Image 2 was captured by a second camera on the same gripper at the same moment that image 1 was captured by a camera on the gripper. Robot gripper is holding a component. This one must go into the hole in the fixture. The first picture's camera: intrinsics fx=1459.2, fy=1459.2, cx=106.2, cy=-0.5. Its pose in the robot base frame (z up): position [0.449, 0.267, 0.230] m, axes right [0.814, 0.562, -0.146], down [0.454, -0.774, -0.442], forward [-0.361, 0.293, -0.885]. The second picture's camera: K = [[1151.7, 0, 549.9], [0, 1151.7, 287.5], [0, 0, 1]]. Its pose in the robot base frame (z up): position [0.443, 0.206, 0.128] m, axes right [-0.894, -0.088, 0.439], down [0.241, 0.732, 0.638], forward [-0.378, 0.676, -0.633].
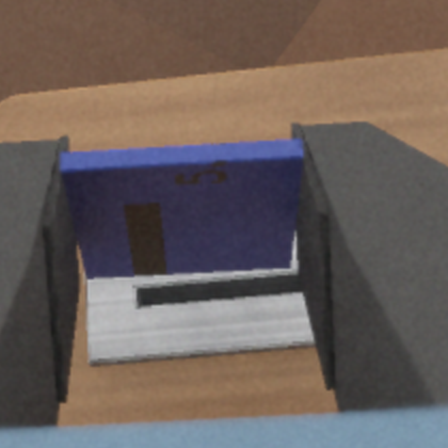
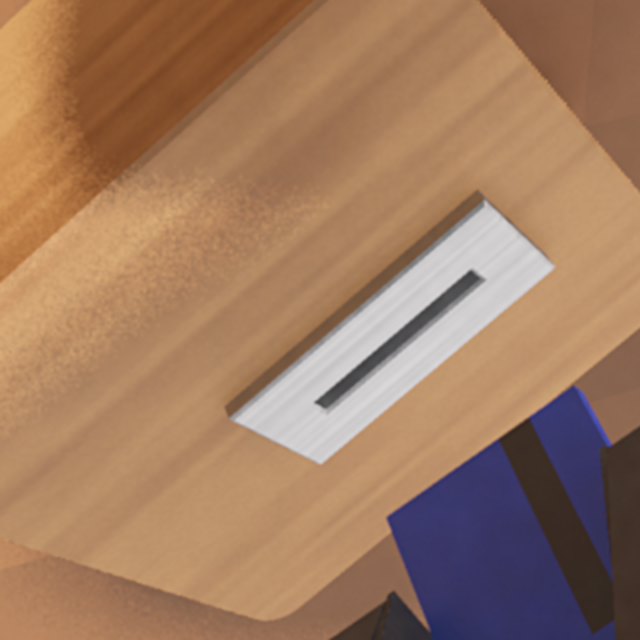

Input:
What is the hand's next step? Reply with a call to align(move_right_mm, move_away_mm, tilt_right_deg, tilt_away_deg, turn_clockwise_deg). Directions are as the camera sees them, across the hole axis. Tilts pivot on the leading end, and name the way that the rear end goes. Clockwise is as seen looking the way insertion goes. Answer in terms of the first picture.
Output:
align(3.9, 2.1, -5, -2, -1)
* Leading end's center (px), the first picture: (187, 265)
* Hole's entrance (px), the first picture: (227, 288)
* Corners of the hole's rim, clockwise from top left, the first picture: (135, 287), (319, 270), (321, 289), (136, 306)
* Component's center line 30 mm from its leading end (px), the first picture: (181, 162)
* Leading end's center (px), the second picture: (482, 453)
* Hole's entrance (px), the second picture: (398, 342)
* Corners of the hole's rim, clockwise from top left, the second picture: (313, 404), (471, 271), (482, 280), (327, 412)
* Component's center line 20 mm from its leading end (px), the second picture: (563, 626)
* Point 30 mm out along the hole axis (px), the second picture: (505, 544)
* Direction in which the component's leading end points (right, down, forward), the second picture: [-0.40, -0.71, 0.57]
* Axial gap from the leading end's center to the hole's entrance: 22 mm
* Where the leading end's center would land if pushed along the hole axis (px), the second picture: (405, 313)
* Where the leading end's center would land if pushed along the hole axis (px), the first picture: (204, 312)
